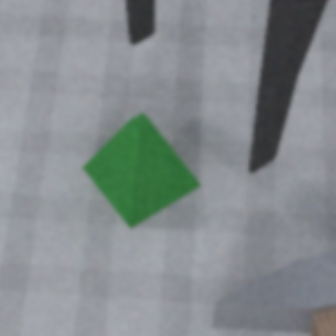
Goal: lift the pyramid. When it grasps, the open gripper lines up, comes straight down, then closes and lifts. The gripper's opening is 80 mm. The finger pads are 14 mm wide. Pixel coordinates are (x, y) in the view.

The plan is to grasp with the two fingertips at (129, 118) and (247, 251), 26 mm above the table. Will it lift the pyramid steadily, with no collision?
Yes
